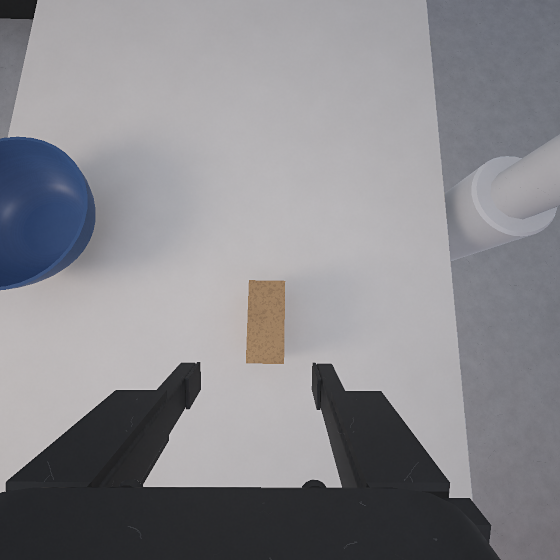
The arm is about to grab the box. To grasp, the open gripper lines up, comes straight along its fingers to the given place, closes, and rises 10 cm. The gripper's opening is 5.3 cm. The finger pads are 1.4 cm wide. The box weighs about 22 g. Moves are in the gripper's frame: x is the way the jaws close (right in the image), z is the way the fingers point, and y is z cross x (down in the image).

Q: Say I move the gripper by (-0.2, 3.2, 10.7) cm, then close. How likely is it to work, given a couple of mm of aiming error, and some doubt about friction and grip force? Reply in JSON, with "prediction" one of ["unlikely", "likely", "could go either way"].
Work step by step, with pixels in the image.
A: Open fingertips: (236, 350) and (292, 350)
Their height above the table: 1.6 cm
Way in: clear.
The fingers overlap it by 2.3 cm from their tips.
Width at the pads: 3.2 cm
Once gripped, the pads press on it head-on.
Weight: about 22 g
Center of mass: (267, 320)
The pads can hold that.
Answer: {"prediction": "likely"}

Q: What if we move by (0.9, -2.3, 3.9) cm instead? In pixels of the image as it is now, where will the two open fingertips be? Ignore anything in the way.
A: (235, 309) and (319, 309)

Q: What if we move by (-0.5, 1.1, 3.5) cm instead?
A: (212, 364) and (296, 365)
